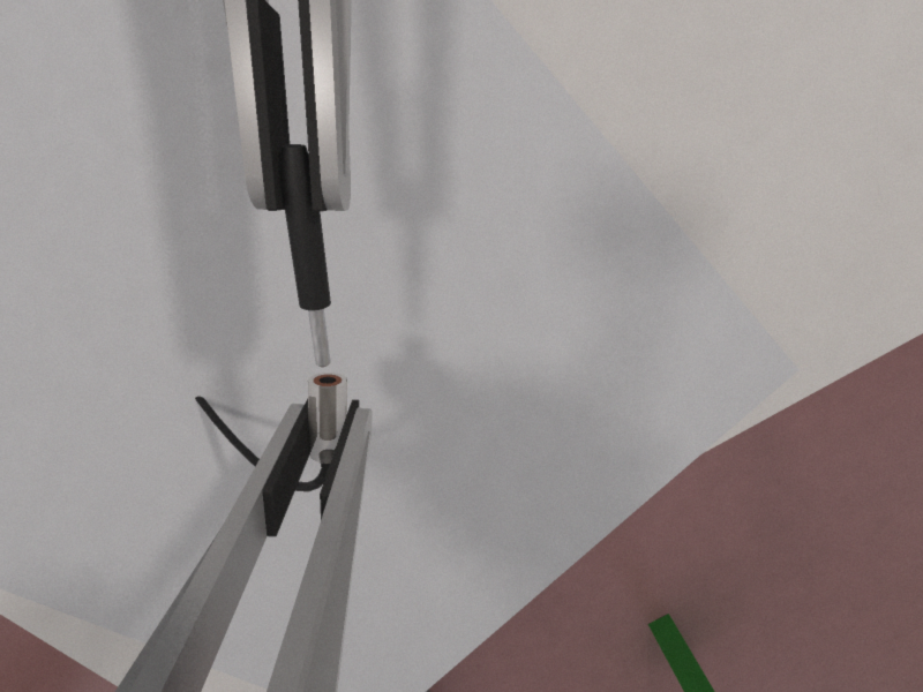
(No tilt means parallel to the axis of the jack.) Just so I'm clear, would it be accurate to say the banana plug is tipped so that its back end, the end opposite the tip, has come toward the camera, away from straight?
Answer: Yes

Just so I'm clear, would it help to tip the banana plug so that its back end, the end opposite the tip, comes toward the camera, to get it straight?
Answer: No

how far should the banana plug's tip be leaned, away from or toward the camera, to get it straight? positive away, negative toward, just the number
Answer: -7°

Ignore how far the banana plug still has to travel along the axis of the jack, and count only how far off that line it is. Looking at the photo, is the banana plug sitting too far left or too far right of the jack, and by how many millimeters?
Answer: Too far left, 1.1 mm

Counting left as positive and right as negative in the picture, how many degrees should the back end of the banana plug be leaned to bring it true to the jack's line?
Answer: -6°
